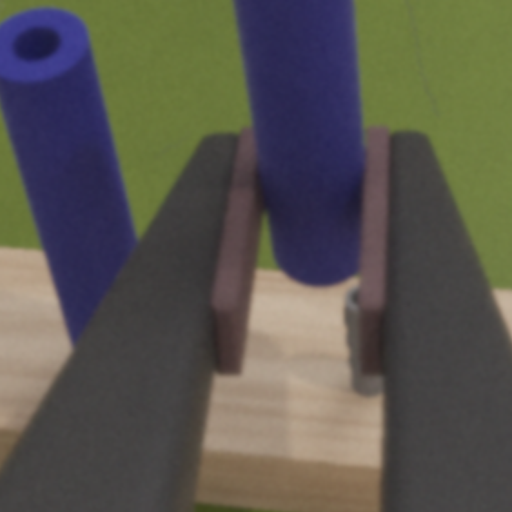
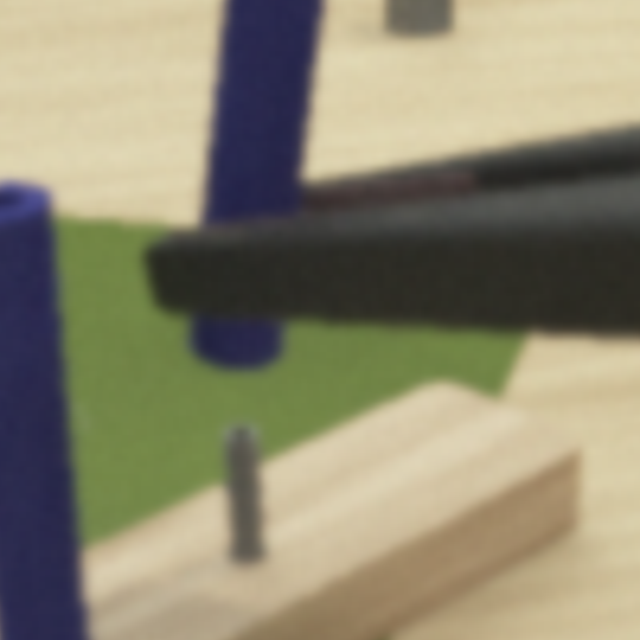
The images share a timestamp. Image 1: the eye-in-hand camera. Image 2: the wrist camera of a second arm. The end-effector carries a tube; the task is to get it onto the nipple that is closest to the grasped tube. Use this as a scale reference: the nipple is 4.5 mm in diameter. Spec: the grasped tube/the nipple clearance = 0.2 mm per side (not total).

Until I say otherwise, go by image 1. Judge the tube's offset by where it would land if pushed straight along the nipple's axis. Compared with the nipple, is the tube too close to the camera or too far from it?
Too close
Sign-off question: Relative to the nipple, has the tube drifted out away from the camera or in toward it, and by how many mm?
In toward the camera, 2 mm
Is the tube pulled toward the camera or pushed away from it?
pulled
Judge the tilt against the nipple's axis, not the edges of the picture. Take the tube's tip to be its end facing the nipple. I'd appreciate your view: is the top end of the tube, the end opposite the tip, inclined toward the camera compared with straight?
Yes
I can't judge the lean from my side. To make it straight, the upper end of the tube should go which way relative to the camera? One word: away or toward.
away
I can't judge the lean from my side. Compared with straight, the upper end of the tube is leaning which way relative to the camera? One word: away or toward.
toward
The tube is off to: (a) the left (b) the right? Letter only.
a
